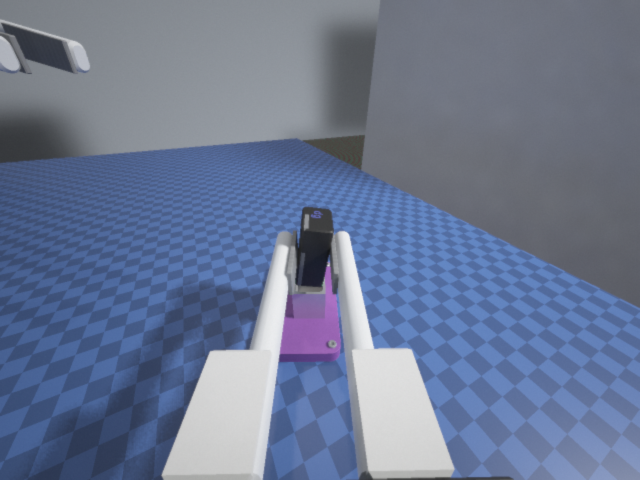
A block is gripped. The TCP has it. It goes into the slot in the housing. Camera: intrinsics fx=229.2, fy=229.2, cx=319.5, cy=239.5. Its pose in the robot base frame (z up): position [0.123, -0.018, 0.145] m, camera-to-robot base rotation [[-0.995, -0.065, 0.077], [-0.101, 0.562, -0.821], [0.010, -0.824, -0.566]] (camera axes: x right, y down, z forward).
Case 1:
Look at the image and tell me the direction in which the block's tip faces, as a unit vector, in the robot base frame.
[0.13, 0.01, -0.99]
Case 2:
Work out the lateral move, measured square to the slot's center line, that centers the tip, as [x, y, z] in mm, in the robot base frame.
[0.8, -5.2, 0.0]
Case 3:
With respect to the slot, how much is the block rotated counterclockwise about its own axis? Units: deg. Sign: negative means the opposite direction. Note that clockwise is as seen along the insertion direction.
0
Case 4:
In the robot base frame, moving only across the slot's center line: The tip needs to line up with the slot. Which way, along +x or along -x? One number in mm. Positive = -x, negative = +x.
-0.8
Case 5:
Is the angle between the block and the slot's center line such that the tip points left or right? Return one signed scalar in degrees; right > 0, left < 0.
-7
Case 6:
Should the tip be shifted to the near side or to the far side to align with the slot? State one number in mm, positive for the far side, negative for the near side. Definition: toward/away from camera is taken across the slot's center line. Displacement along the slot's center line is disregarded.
5.2
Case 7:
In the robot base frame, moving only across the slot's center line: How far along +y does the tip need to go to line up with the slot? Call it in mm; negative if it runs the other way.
-5.2
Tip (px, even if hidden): (309, 272)
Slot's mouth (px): (309, 277)
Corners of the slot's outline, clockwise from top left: (297, 264), (322, 264), (323, 291), (294, 292)
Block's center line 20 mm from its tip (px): (312, 248)
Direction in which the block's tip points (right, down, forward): [-0.14, 0.81, 0.57]
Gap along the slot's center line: 9.3 mm
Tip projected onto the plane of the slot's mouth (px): (309, 282)
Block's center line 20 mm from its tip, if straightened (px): (308, 247)
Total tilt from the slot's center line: 7°
